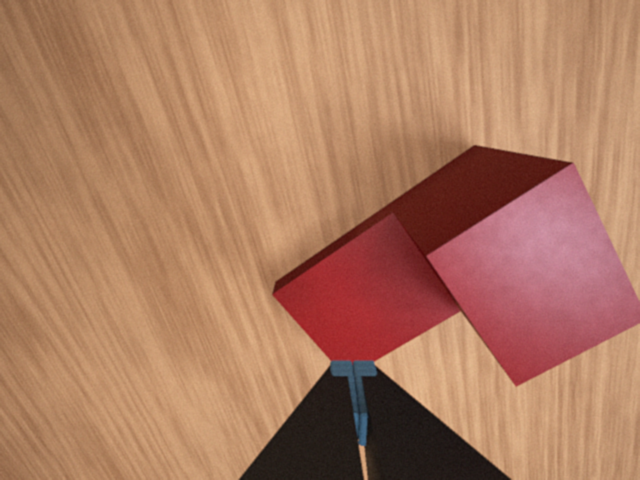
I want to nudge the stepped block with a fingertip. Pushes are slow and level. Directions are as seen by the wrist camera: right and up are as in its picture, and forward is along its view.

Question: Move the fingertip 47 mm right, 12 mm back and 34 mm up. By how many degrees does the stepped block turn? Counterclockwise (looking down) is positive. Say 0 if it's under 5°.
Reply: 0

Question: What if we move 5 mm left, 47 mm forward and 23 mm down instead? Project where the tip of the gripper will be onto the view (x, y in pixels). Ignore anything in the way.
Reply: (331, 384)

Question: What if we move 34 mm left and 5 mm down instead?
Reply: (243, 389)

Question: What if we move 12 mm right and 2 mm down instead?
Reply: (389, 379)

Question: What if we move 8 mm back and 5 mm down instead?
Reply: (354, 403)

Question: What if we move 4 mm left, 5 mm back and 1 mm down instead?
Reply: (339, 383)
